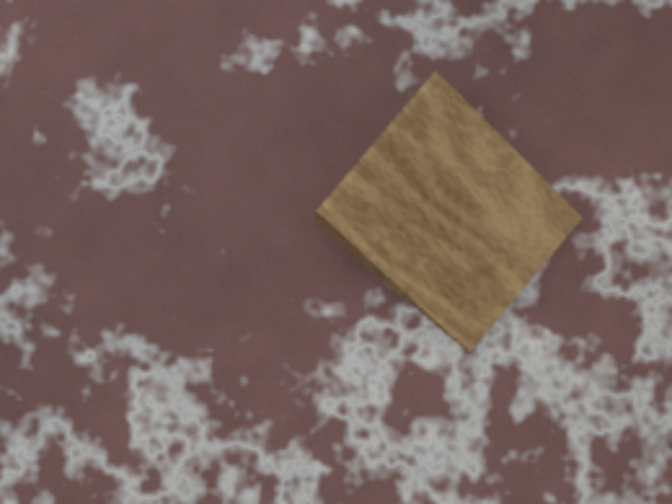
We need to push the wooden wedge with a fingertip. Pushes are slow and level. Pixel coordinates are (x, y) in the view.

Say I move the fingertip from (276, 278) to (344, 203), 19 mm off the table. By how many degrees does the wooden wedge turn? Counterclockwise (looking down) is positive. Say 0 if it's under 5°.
-13
